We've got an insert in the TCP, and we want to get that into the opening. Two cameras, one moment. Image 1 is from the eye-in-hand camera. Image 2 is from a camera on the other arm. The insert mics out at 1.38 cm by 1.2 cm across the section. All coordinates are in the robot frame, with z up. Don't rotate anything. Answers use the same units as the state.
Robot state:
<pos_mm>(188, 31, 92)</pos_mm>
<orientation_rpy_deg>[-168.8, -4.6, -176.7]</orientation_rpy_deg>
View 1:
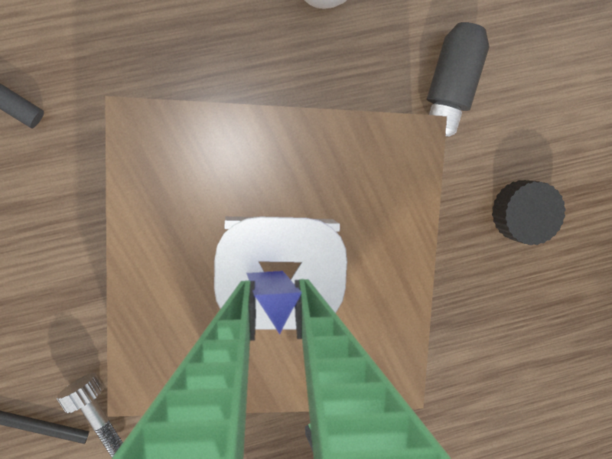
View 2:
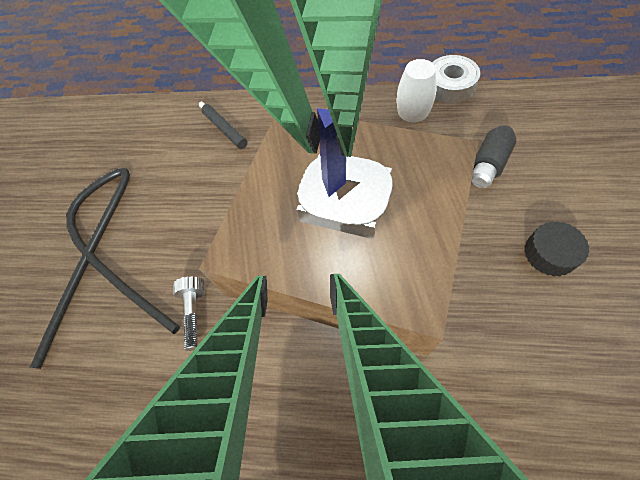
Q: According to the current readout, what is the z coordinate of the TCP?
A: 92 mm
